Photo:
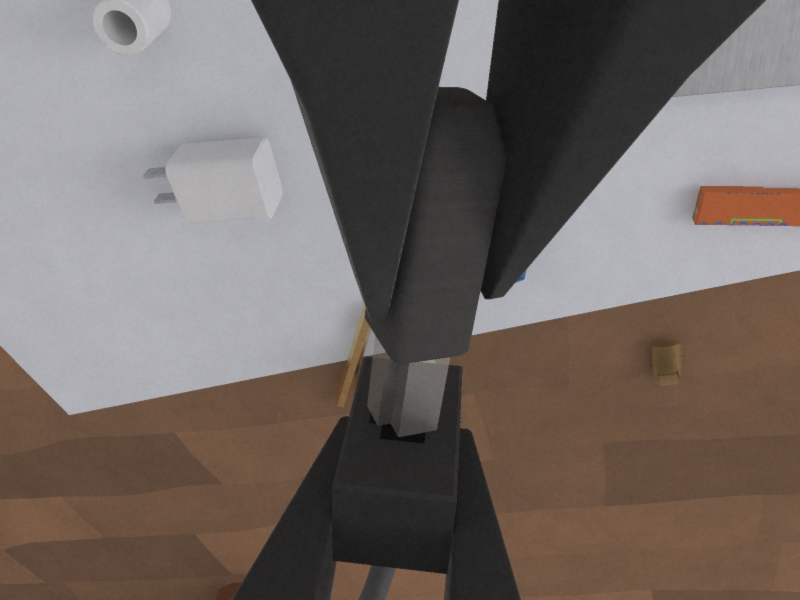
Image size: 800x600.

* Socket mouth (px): x=405, y=415
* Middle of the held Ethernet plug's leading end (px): x=403, y=411
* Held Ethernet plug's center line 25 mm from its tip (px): x=423, y=278
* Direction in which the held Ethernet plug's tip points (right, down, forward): [-0.11, 0.86, 0.51]
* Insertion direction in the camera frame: [-0.05, 0.84, 0.54]
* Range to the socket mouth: 11.7 cm
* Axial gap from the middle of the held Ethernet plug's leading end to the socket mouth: 2.3 mm
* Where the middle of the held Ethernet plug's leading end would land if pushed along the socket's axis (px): x=403, y=421
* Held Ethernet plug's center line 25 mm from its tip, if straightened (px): x=412, y=280
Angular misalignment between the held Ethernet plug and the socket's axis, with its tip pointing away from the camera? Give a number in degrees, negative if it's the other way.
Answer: -2
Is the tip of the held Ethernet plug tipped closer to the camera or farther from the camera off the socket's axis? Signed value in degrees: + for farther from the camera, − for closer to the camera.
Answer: -2
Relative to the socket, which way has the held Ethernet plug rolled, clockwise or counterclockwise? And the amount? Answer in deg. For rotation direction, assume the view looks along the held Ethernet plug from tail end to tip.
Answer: 28 deg counterclockwise
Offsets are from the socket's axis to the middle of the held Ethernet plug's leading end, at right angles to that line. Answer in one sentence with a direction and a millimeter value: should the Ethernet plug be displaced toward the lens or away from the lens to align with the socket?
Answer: It should be displaced 1.6 mm away from the lens.
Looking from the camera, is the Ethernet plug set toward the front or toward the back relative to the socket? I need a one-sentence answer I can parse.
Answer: It is set toward the front.
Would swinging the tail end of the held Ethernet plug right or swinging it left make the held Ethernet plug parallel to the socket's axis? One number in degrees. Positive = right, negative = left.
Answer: -4
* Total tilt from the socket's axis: 4 deg
